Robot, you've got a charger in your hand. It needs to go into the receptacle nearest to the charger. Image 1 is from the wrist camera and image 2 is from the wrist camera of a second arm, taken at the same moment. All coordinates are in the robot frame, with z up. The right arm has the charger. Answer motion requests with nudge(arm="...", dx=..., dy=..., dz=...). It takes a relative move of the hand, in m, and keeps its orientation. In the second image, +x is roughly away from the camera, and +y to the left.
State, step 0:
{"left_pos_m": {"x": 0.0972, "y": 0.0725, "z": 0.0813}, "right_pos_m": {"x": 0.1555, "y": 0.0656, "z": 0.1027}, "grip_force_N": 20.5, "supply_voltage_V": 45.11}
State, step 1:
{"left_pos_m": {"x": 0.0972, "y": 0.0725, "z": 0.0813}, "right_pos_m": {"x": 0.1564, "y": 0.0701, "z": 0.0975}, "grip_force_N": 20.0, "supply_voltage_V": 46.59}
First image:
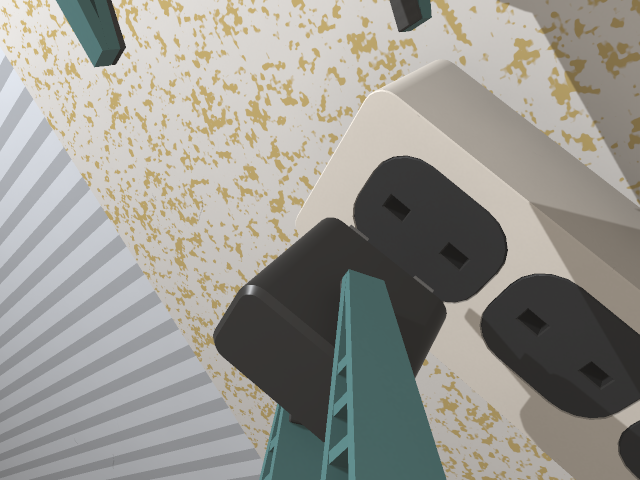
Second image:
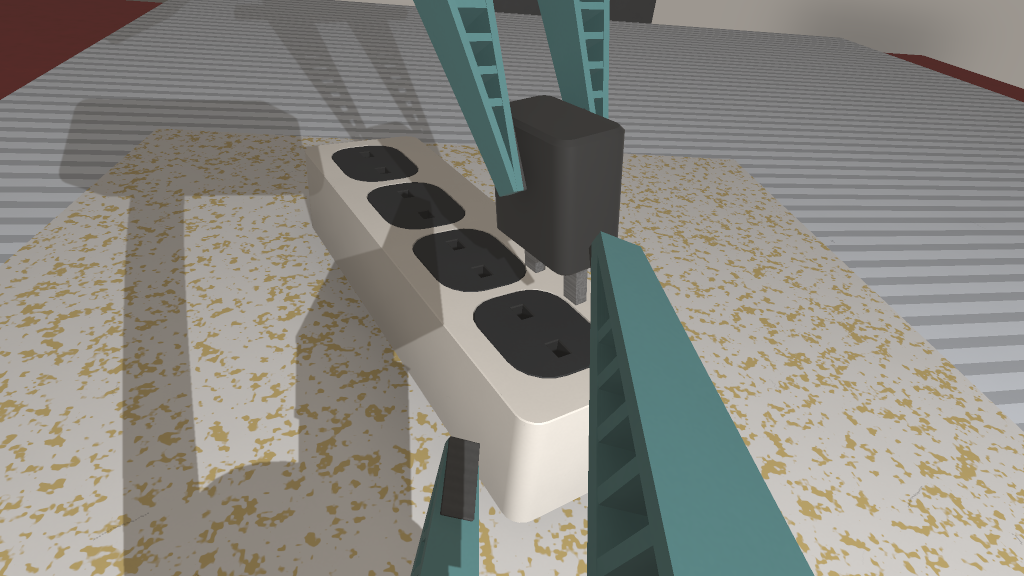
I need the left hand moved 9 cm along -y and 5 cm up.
nudge(arm="left", dx=0.0000, dy=-0.0900, dz=0.0500)
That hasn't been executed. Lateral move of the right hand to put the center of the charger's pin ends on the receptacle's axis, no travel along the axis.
nudge(arm="right", dx=0.0005, dy=0.0025, dz=0.0000)
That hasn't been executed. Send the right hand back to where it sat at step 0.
nudge(arm="right", dx=-0.0009, dy=-0.0045, dz=0.0052)
